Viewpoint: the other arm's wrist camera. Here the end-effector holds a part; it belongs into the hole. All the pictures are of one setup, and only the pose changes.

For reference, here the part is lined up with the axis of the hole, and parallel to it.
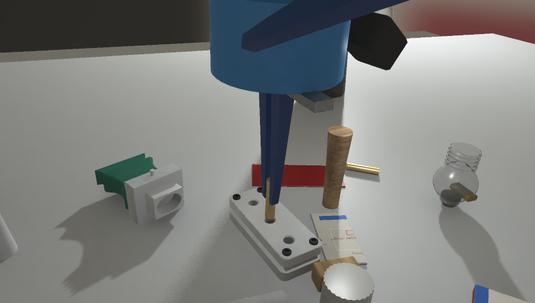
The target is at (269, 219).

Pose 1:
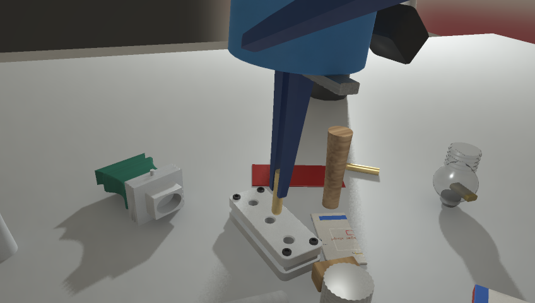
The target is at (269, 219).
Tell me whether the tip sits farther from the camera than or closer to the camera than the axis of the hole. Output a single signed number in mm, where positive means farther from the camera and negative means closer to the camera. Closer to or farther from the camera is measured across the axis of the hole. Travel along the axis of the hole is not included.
-9
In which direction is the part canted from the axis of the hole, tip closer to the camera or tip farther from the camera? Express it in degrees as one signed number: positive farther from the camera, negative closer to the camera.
-2
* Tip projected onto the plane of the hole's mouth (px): (275, 227)
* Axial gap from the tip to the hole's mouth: 12 mm

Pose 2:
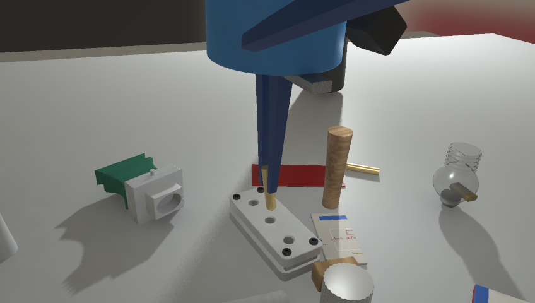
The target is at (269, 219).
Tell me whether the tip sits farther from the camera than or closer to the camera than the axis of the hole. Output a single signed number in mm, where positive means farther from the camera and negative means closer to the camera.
-2
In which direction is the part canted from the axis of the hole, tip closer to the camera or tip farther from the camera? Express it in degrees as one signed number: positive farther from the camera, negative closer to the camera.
-4
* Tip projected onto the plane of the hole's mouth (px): (270, 221)
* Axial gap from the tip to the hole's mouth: 10 mm

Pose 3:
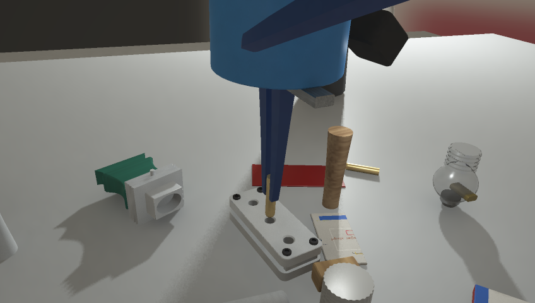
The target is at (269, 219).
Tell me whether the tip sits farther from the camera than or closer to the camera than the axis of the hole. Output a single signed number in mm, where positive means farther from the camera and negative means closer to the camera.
0
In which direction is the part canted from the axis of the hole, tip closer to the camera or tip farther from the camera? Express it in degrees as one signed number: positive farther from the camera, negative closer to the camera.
0
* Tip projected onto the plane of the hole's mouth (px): (269, 219)
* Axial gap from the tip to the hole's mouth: 3 mm

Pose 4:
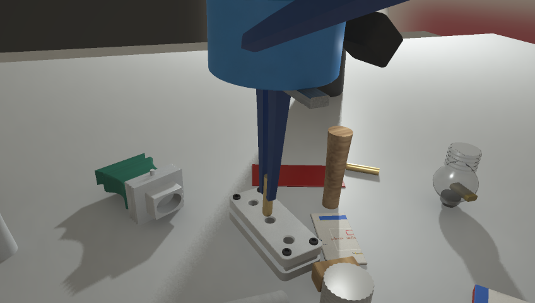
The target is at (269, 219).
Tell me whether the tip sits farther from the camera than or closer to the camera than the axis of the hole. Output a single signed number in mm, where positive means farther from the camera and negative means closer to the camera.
4
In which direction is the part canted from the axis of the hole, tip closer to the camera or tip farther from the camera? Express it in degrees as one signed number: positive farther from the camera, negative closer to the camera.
0
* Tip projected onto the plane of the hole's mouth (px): (267, 216)
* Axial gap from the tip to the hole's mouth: 1 mm

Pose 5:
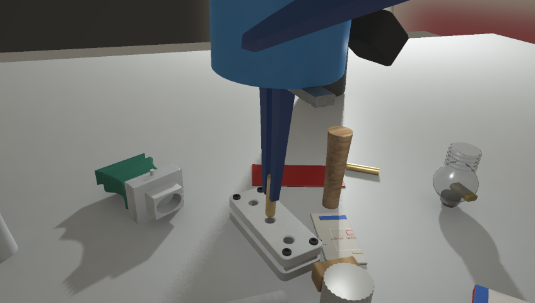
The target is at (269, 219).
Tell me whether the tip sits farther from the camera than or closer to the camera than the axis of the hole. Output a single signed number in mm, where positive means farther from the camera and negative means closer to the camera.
0
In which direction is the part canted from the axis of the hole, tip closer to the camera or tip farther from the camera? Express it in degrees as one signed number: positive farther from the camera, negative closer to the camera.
0
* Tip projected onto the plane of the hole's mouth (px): (269, 219)
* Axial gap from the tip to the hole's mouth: 3 mm

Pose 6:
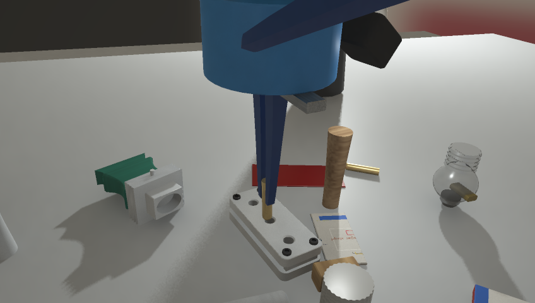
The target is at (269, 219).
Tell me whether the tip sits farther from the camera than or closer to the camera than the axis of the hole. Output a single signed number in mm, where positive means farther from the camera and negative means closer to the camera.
0
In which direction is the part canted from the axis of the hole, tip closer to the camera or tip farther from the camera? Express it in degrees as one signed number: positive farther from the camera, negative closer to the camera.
2
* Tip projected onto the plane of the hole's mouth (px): (267, 219)
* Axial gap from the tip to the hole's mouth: 0 mm

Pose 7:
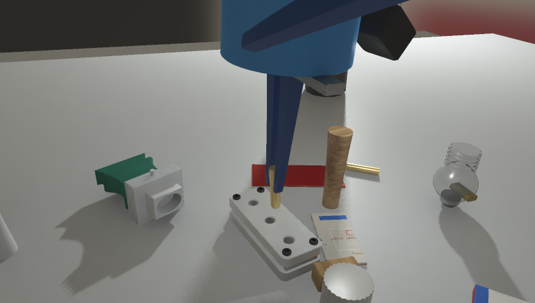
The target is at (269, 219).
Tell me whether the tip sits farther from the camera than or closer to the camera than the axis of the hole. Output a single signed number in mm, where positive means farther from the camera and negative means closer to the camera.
3
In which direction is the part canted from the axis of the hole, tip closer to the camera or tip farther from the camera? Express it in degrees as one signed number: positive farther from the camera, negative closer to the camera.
2
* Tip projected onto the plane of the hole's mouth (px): (275, 217)
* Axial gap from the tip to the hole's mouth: 8 mm
